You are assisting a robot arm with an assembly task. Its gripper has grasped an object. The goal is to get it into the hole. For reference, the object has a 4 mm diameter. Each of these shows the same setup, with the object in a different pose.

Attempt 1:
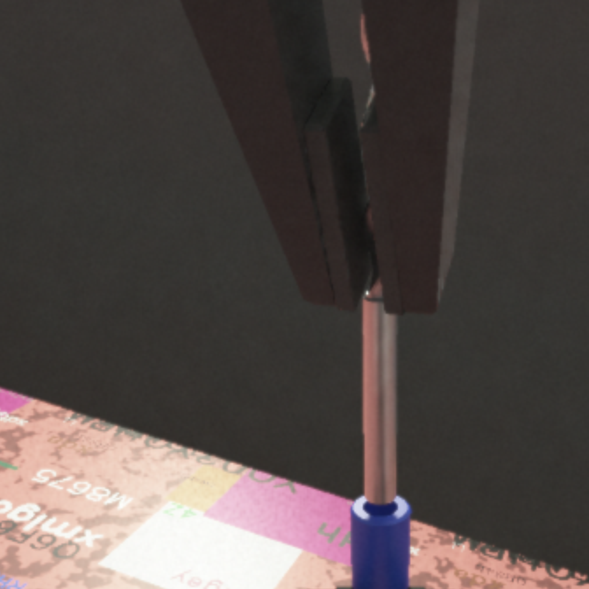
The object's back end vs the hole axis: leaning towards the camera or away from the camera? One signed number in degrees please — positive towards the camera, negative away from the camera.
0.0

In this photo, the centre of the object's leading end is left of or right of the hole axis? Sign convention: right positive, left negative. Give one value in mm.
0.0

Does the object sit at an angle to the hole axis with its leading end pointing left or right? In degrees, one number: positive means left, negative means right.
0.0
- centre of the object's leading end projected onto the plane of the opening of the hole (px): (380, 507)
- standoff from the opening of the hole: 1.2 mm

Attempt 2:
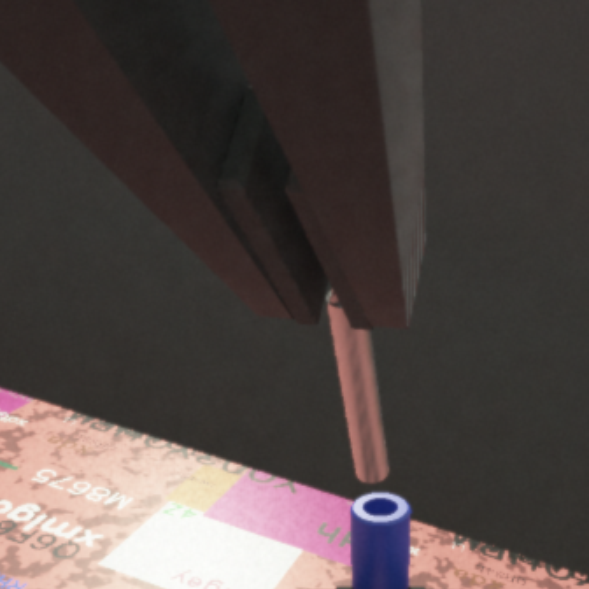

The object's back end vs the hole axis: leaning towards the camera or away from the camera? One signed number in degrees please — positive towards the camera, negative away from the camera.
19.3

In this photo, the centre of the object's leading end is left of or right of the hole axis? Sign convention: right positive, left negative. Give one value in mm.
-0.9

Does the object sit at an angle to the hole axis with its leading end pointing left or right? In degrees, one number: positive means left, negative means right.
-5.5
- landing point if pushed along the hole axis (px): (373, 521)
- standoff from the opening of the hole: 6.9 mm

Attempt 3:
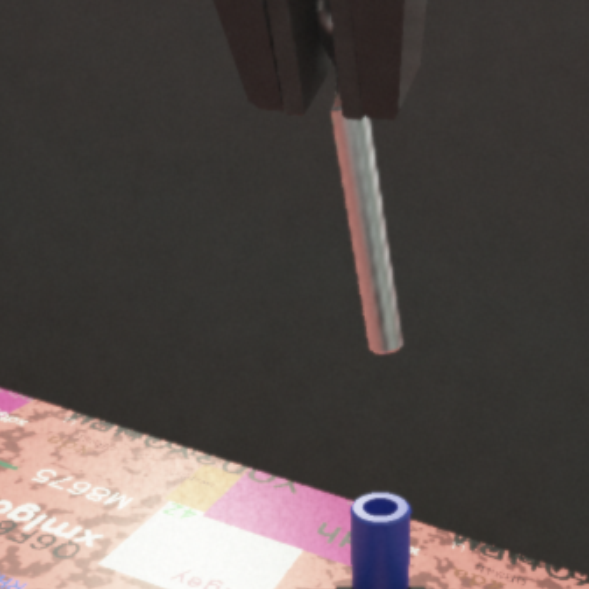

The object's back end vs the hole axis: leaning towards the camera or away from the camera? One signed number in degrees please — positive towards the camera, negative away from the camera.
-2.7

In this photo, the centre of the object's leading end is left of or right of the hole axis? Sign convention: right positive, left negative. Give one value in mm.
0.8

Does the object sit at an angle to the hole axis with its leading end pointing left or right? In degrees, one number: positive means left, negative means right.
-8.6
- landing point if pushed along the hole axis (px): (386, 512)
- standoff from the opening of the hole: 22.0 mm

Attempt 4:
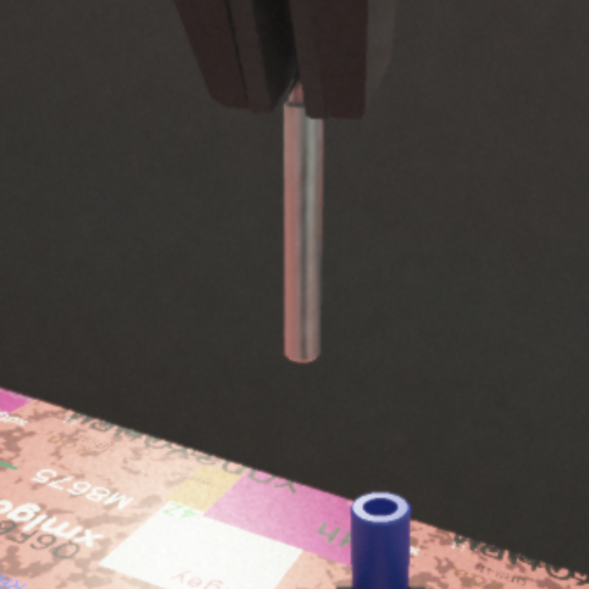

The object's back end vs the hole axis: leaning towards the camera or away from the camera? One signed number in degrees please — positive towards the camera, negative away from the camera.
2.3

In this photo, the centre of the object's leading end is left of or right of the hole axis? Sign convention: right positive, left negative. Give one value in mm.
-8.9

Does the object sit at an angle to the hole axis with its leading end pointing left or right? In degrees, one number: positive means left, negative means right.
2.6
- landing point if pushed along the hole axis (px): (309, 529)
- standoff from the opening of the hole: 22.7 mm

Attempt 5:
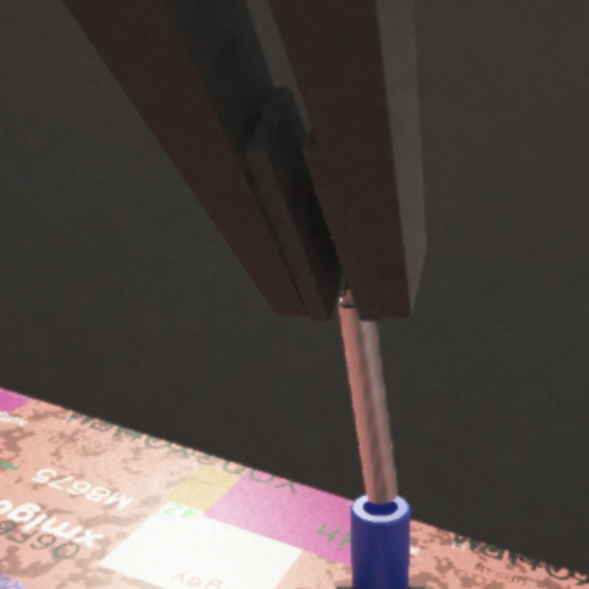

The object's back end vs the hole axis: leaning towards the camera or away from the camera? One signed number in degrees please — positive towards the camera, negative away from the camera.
5.1

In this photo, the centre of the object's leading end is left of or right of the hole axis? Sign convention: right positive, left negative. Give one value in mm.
0.3

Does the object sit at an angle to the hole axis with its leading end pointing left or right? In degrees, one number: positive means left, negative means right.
-6.5
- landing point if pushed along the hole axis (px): (382, 511)
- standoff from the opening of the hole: 2.1 mm

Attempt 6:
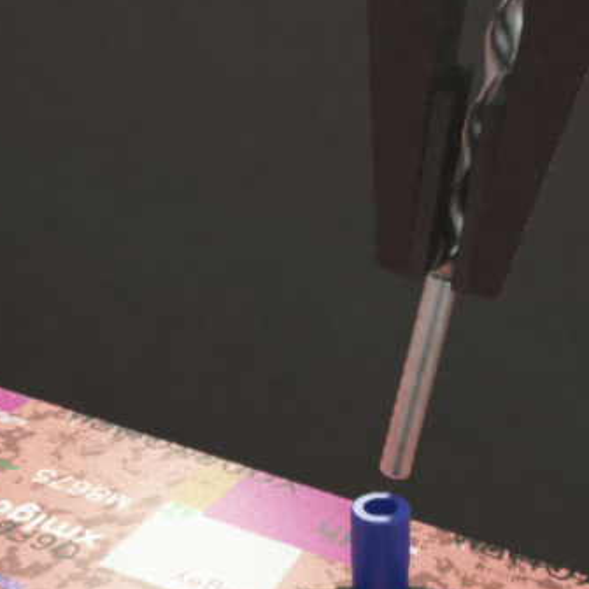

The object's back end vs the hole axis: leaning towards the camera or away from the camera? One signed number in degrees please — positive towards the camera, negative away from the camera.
-5.8

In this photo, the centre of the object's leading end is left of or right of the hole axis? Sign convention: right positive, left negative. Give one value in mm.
1.7

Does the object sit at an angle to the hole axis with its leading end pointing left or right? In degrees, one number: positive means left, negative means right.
12.7
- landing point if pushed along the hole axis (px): (393, 485)
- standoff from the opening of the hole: 1.9 mm

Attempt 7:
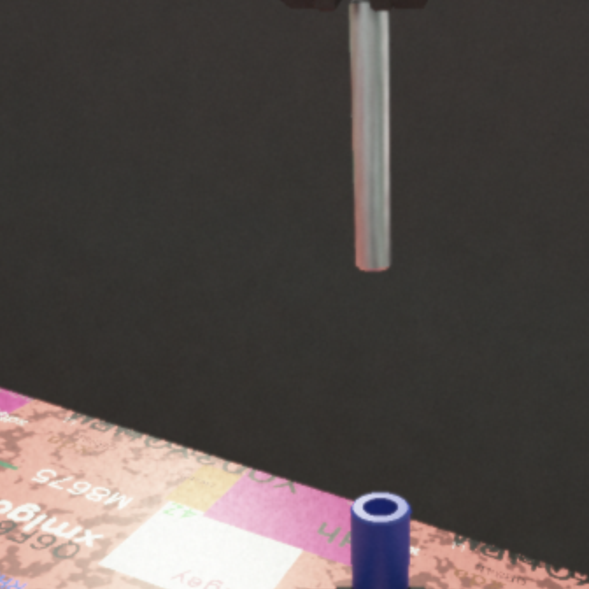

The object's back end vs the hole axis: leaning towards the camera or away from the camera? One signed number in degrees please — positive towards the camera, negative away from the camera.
-5.1

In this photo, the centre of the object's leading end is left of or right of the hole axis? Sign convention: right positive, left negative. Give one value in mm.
-0.7

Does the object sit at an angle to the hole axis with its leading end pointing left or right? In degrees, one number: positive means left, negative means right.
-1.0
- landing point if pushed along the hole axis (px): (374, 511)
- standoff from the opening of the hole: 31.5 mm

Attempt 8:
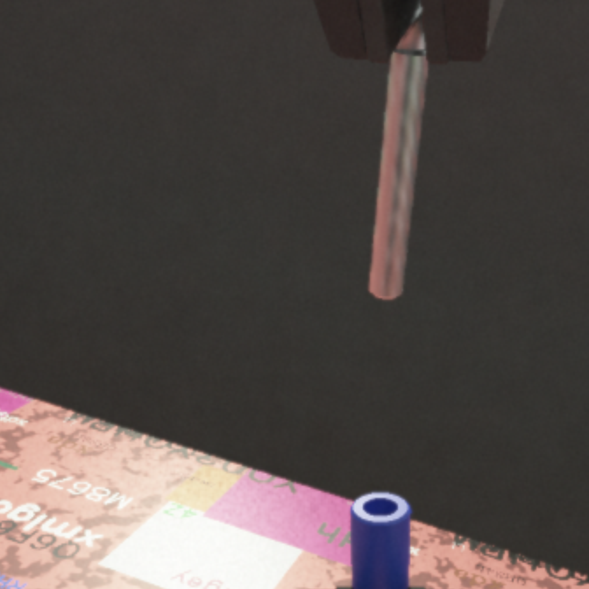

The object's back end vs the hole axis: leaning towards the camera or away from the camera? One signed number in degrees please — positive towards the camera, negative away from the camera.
6.6

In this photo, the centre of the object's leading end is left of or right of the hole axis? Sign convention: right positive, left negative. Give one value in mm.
0.6

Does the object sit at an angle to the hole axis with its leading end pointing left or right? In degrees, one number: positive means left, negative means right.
5.3
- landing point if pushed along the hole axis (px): (384, 495)
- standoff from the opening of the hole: 27.4 mm
